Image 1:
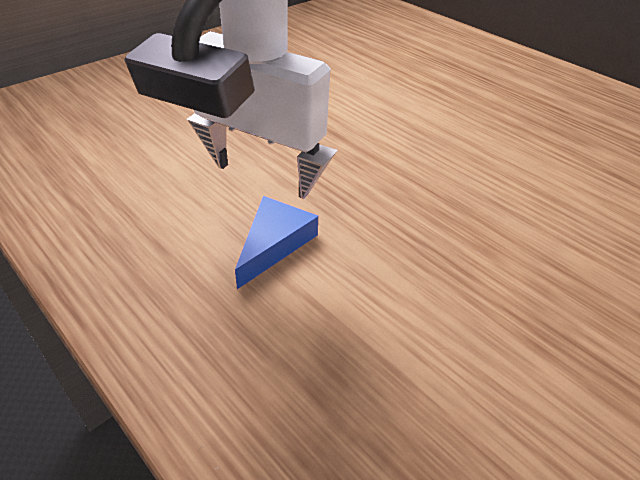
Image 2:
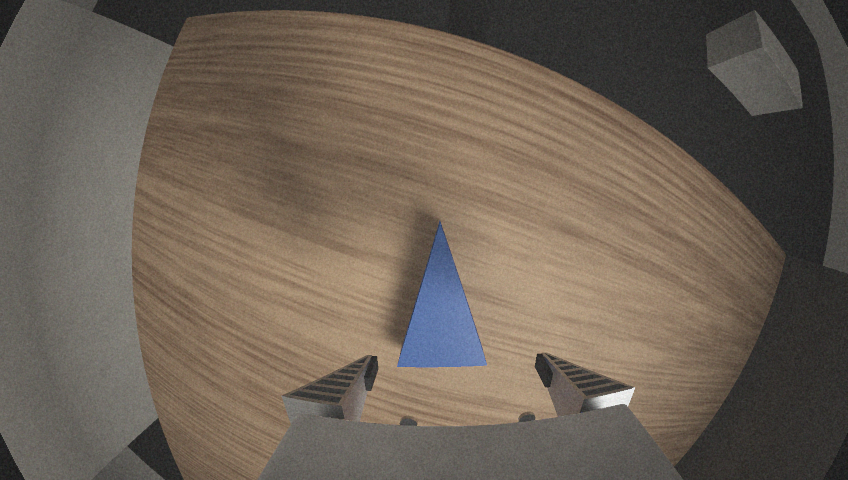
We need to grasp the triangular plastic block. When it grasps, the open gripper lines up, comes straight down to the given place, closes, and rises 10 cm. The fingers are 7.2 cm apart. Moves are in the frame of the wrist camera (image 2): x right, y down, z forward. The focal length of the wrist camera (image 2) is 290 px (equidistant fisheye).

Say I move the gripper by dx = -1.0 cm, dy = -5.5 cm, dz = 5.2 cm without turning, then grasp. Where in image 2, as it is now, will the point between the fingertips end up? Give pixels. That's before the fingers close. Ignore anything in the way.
(432, 240)

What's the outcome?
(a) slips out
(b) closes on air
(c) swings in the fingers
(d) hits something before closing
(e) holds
e

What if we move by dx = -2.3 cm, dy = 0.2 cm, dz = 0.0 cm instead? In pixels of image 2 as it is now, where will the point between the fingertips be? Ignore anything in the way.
(407, 368)

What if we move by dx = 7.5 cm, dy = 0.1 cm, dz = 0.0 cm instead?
(601, 351)

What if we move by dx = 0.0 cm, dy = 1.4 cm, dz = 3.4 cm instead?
(450, 361)

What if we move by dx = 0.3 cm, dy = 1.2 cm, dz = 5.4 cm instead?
(452, 346)
